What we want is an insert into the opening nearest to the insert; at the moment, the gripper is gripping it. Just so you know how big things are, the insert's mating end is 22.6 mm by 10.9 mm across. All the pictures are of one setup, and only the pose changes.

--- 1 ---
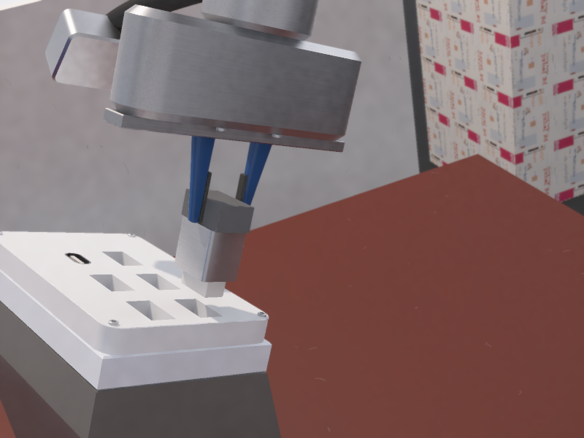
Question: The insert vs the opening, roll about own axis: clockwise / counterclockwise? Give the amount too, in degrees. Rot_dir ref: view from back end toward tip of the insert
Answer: 0 deg
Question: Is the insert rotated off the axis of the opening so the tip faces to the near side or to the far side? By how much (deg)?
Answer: 0 deg
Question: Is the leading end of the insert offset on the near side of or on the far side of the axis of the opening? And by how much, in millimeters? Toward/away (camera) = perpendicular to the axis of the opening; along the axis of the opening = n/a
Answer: 0.0 mm
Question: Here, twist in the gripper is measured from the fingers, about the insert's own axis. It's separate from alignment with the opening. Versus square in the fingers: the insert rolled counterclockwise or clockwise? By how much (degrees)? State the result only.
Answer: 0 deg
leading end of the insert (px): [201, 290]
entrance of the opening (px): [198, 307]
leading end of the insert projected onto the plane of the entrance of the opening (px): [198, 307]

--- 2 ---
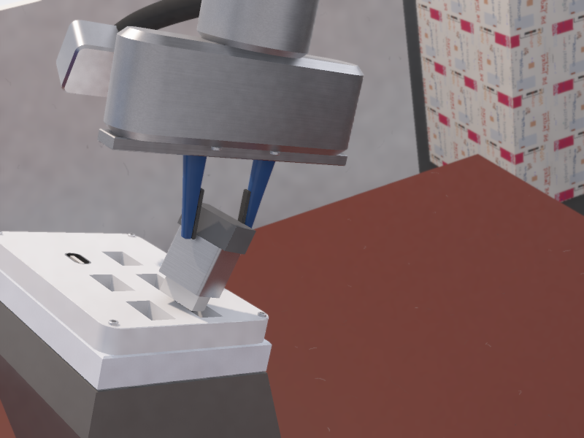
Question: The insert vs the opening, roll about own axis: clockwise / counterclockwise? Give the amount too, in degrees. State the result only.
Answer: counterclockwise, 19 deg
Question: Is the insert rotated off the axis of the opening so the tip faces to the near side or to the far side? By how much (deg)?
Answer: near side, 5 deg
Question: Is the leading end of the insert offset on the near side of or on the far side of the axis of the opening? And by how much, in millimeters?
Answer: near side, 3.0 mm
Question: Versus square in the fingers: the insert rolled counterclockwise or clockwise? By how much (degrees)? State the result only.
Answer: counterclockwise, 22 deg
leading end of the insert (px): [181, 301]
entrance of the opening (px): [198, 307]
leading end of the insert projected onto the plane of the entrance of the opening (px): [180, 306]

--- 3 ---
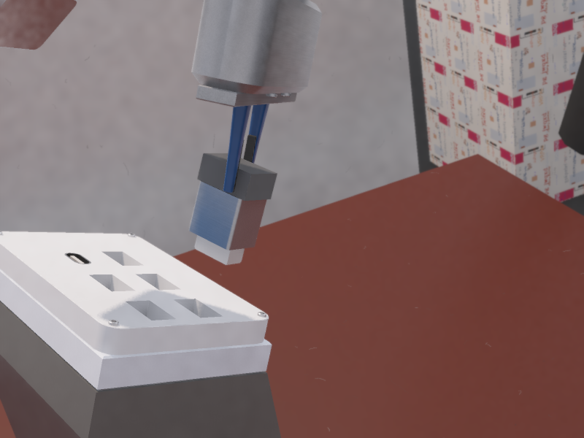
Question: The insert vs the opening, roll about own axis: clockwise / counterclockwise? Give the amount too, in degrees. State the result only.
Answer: counterclockwise, 13 deg
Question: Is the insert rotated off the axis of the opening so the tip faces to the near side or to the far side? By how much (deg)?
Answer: far side, 3 deg
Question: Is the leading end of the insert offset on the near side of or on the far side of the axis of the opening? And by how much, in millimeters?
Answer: near side, 4.7 mm
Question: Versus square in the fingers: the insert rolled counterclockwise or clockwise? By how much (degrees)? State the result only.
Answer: clockwise, 26 deg
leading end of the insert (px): [217, 255]
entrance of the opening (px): [198, 307]
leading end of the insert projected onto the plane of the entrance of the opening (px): [206, 312]
